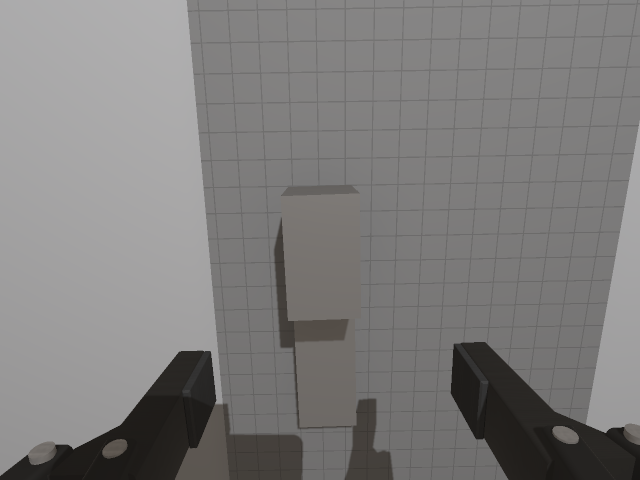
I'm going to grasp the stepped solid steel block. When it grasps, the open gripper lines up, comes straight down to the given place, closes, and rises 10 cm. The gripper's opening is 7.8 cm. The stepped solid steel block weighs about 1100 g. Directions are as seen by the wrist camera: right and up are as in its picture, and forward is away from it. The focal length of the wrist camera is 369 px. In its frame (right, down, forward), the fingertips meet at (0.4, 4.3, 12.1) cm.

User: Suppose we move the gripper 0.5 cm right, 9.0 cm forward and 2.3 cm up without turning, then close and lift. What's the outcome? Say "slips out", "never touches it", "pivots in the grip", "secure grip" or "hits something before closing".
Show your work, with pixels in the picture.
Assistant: Open fingertips: (267, 278) and (404, 274)
Their height above the table: 1.3 cm
Way in: clear.
The fingers overlap it by 3.1 cm from their tips.
Width at the pads: 3.6 cm
Once gripped, the pads press on it head-on.
Weight: about 1100 g
Center of mass: (323, 281), 0.1 cm horizontally from the middle of where it's gripped
The pads can hold that.
Answer: secure grip
